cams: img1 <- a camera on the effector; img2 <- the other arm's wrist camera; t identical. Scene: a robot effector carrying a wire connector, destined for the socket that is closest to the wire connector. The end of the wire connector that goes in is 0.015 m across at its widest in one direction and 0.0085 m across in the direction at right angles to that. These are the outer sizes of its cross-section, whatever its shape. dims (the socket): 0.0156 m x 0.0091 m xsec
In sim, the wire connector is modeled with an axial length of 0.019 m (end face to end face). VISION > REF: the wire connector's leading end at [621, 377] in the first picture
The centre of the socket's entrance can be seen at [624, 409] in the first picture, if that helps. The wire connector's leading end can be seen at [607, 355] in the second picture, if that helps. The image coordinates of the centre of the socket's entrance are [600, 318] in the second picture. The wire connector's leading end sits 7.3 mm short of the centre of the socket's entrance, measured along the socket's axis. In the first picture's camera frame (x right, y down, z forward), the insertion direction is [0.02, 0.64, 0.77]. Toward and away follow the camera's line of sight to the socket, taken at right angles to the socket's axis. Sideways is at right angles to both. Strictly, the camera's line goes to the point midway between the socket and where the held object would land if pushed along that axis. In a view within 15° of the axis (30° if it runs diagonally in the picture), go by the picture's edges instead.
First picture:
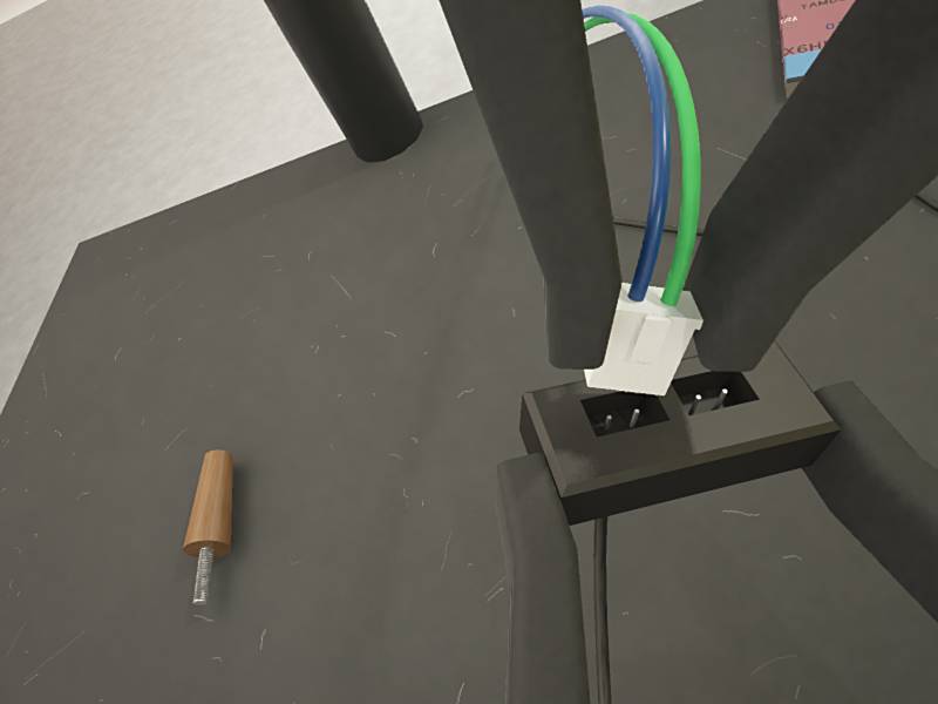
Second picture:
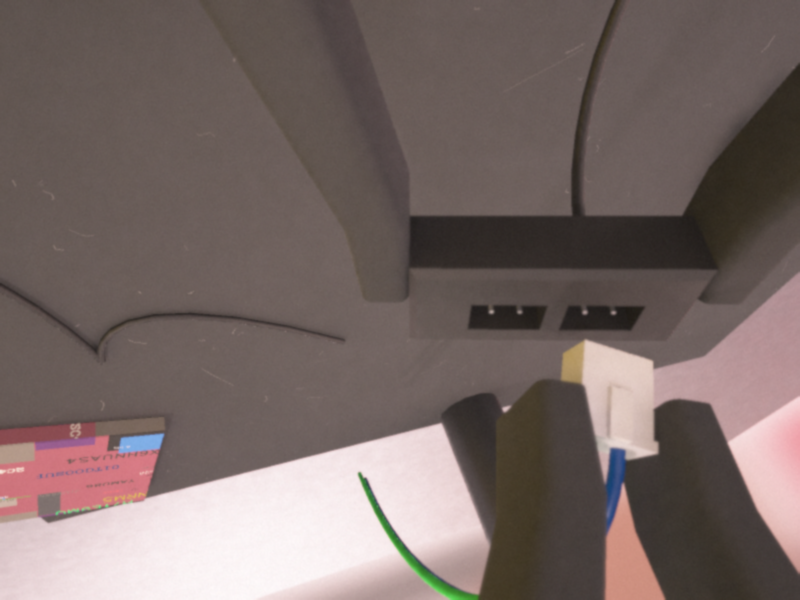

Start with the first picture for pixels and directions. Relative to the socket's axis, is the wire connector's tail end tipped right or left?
Right

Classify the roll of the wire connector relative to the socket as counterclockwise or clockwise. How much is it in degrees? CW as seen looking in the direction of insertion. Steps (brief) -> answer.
Across its leading end, its midline runs from [584, 372] to [659, 381]
Matched to the socket, that would run from [587, 380] to [655, 374]
So it's rolled about 16° clockwise
Answer: 16° clockwise

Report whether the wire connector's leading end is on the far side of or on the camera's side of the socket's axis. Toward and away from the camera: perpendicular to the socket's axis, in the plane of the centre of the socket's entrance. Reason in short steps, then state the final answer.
The first picture: leading end at [621, 377], socket at [624, 409]
The second picture: leading end at [607, 355], socket at [600, 318]
Let g be the gap along the axis, d the offset away from the first picture's camera, and s the offset to the right in the first picture
s ≈ -2.3 mm
In the first picture it looks 5.9 mm out along the axis: 0.59 g + 0.81 d + 0.01 s = 5.9
In the second picture it looks 7.8 mm out along the axis: 0.84 g + 0.28 d - 0.46 s = 7.8
Solving: g = 7.4 mm, d = 1.9 mm
Answer: Far side

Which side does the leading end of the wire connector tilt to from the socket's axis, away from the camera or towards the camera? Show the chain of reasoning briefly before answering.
If it were straight, the wire connector would be seen about 39° from end-on
It's seen about 53° from end-on
Its tail end leans 53 - 39 = 14° away from the camera, so its leading end points towards the camera
Answer: Towards

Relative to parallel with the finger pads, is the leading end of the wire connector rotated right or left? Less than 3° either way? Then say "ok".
Left
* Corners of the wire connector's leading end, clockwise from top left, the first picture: [581, 359], [654, 367], [664, 396], [587, 387]
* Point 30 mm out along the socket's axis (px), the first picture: [656, 308]
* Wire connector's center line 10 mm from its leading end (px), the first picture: [637, 337]
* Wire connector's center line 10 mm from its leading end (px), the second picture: [605, 402]
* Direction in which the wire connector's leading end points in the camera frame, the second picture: [0.22, -0.86, 0.45]
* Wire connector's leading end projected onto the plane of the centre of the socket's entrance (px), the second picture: [599, 326]
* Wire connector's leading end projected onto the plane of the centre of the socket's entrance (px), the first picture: [615, 398]
